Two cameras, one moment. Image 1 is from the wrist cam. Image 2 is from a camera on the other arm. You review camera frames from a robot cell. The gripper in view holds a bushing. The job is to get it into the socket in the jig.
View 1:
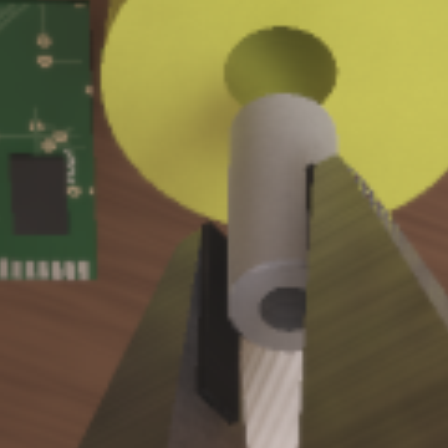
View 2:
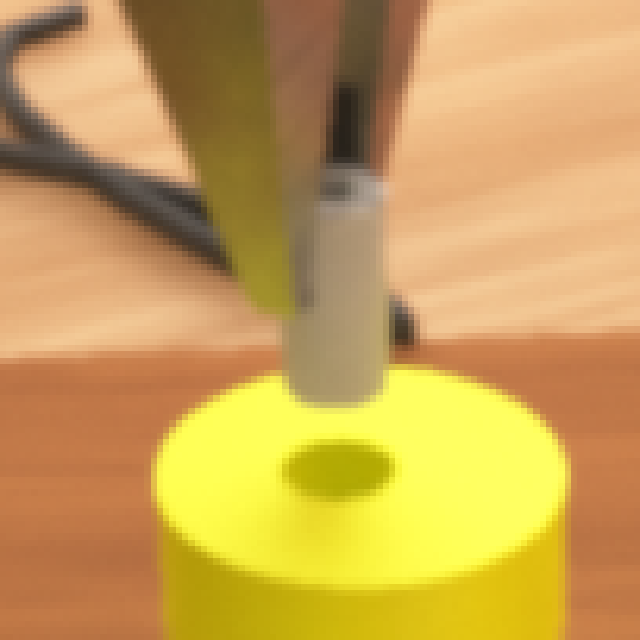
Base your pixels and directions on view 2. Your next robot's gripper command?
It's lined up and straight, so slide it straight in.
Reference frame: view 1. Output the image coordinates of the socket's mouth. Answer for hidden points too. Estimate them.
[280, 73]
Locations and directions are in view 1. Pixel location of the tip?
[282, 136]
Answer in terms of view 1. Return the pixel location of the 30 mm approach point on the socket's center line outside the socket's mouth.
[289, 286]
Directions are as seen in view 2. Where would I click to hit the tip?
[336, 383]
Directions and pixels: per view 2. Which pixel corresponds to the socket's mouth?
[338, 468]
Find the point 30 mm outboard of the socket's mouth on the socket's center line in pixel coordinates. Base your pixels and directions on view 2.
[331, 212]
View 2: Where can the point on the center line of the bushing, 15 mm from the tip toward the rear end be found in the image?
[332, 254]
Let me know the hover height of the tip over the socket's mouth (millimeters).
10
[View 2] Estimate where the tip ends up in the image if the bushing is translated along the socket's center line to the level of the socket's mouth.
[338, 468]
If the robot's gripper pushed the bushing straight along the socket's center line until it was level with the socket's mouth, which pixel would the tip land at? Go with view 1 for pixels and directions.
[280, 73]
